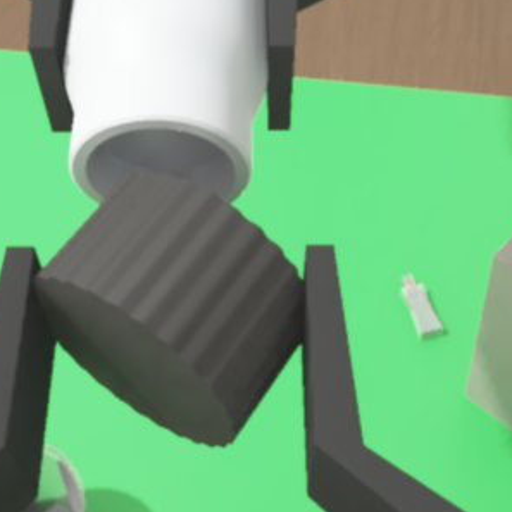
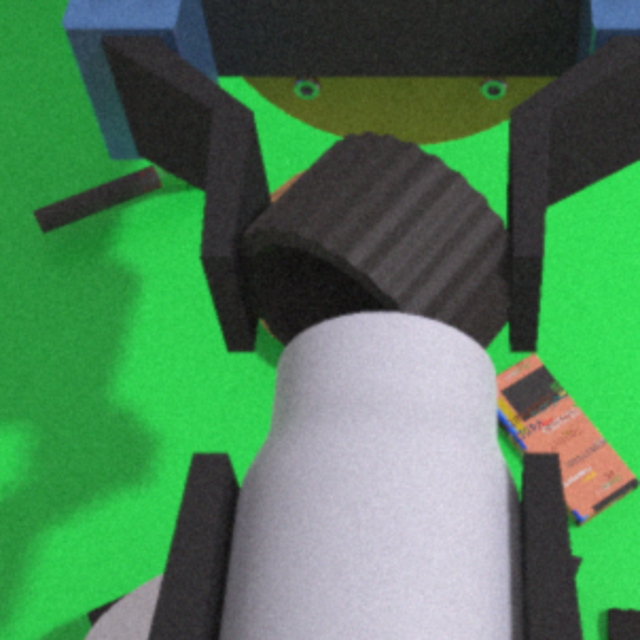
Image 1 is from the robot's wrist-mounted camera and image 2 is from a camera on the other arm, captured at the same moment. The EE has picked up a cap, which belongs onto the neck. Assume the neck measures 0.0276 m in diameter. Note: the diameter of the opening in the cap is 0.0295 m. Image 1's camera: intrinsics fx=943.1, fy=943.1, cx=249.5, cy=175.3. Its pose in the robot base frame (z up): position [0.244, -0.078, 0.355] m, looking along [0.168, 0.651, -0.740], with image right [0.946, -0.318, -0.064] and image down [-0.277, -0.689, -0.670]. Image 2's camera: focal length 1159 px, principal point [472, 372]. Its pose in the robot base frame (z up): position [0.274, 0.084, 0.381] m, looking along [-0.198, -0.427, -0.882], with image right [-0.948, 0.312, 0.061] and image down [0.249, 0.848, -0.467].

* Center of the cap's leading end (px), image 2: [336, 328]
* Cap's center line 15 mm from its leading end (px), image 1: [152, 335]

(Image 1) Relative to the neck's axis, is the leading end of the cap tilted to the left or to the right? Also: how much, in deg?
33.5° right

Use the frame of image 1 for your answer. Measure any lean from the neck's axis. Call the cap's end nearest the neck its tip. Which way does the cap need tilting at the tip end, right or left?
Left
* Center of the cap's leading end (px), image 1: [212, 258]
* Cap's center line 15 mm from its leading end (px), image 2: [400, 257]
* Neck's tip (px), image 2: [387, 376]
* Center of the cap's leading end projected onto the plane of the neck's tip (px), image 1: [213, 194]
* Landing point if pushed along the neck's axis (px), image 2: [330, 399]
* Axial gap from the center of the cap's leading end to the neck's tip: 11.6 mm

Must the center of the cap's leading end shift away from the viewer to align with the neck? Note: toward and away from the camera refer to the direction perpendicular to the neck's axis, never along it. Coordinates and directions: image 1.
No

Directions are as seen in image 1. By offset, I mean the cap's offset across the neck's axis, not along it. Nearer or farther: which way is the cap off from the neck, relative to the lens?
Farther

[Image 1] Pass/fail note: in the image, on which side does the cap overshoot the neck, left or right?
Right
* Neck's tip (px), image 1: [161, 174]
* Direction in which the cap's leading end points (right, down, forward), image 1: [0.55, -0.68, 0.49]

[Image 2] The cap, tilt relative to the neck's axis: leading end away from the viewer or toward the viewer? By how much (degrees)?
5.5° away
